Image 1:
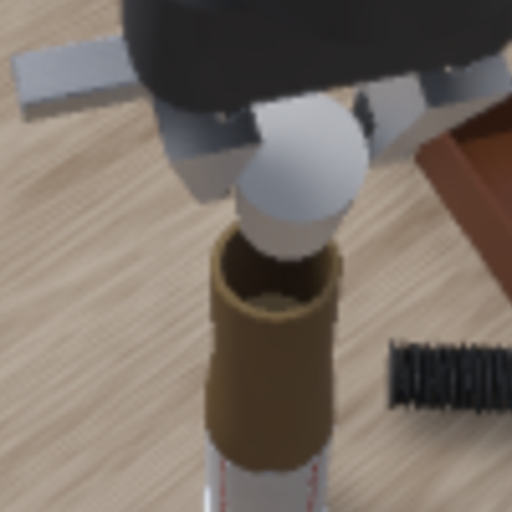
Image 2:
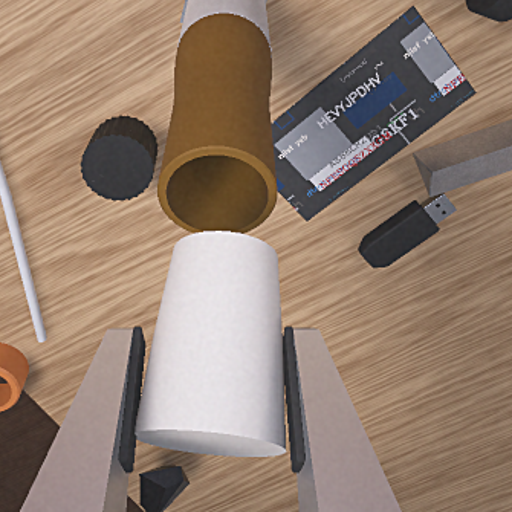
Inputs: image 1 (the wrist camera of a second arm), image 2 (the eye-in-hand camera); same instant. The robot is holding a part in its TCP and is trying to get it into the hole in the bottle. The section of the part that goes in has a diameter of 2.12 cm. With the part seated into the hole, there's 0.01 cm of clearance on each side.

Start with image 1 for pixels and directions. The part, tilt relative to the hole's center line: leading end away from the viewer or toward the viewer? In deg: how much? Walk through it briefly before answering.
If it were straight, the part would be seen about 34° from end-on
It's seen about 17° from end-on
Its back end leans 34 - 17 = 17° toward the viewer, so its leading end points away from the viewer
Final answer: 17° away
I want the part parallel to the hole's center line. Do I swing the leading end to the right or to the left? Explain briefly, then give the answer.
Leading end at (288,208)
20 mm back along its center line: (295,174)
If it were straight, that would be at (292,142)
The difference has a component of 4.7 px to the right
At about 5.9 px/mm, that's 4.7 / 5.9 = 0.8 mm
Its back end leans asin(0.8 / 20) = 2° that way, so its leading end points to the left
Final answer: Right
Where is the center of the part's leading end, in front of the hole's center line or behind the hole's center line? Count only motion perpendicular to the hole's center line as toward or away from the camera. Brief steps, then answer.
Image 1: leading end at (288,208), hole at (276,262)
Image 2: leading end at (225,256), hole at (217,196)
Let g be the gap along the axis, d the offset away from image 1's camera, and s the offset to the right in image 1
s ≈ 1.8 mm
In image 1 it looks 10.0 mm out along the axis: 0.53 g + 0.85 d = 10.0
In image 2 it looks 10.8 mm out along the axis: 0.66 g - 0.72 d + 0.22 s = 10.8
Solving: g = 17.0 mm, d = 1.2 mm
Final answer: Behind
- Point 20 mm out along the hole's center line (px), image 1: (279,204)
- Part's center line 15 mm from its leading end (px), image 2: (218,340)
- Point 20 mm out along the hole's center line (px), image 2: (213,270)
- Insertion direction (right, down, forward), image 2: [0.03, -0.58, 0.81]
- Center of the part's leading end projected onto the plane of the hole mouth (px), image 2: (226,194)
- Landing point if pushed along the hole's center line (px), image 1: (285,258)
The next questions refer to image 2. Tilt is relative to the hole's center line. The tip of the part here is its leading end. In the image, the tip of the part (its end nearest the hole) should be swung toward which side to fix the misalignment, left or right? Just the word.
left
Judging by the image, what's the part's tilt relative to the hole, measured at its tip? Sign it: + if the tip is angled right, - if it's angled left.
3°
